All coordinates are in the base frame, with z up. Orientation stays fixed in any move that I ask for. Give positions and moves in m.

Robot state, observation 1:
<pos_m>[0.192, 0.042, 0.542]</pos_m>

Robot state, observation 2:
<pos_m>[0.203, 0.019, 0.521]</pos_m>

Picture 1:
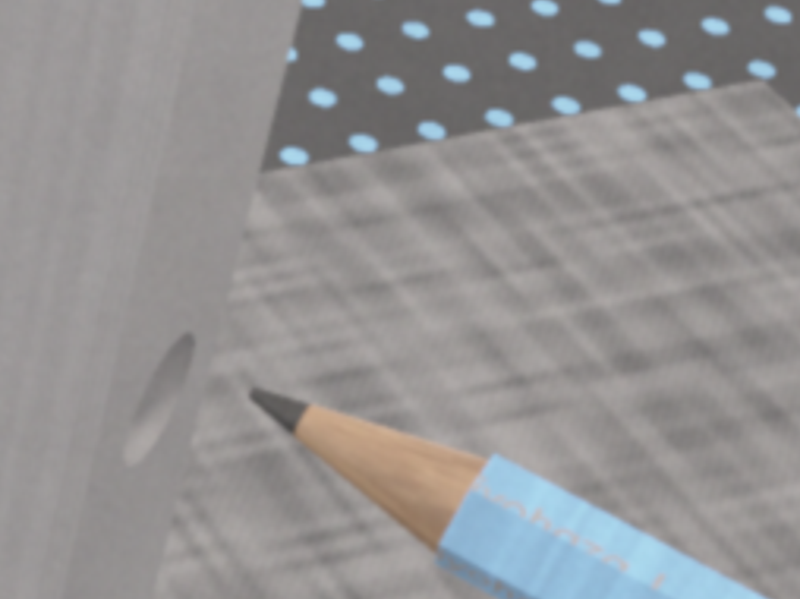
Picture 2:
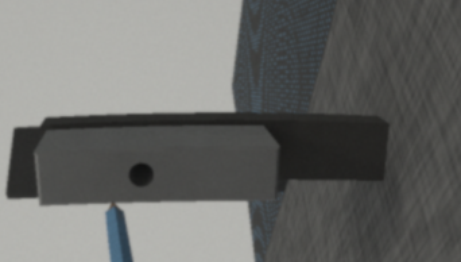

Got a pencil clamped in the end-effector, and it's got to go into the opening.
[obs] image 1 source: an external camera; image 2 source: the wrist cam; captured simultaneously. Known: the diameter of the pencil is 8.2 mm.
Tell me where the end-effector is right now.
[0.203, 0.019, 0.521]
